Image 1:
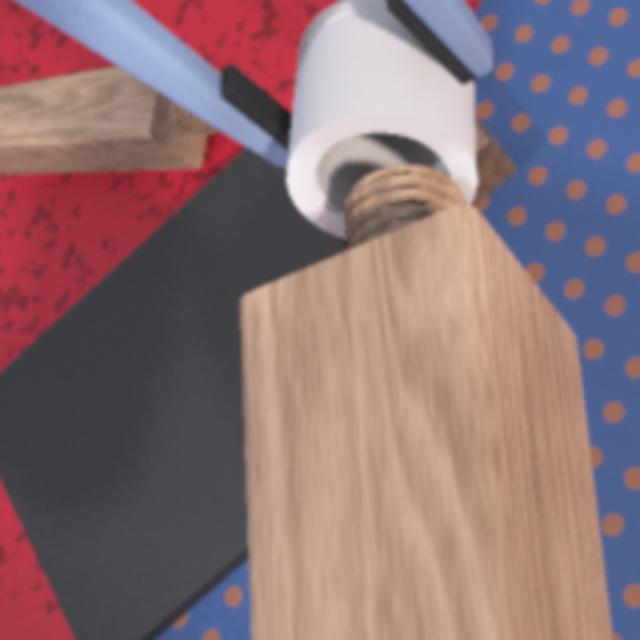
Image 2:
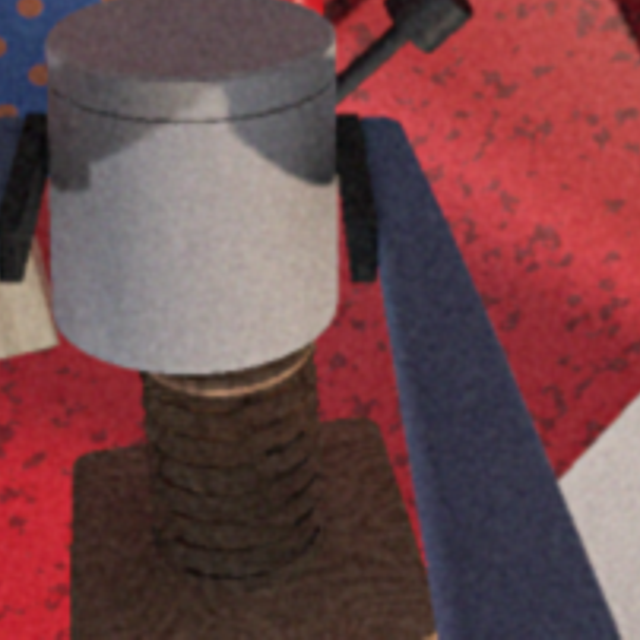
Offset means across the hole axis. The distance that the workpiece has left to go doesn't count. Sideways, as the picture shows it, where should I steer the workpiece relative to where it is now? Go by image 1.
Further left
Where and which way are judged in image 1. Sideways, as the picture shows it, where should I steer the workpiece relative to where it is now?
Further left
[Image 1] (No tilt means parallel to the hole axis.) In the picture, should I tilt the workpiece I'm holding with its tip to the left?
No
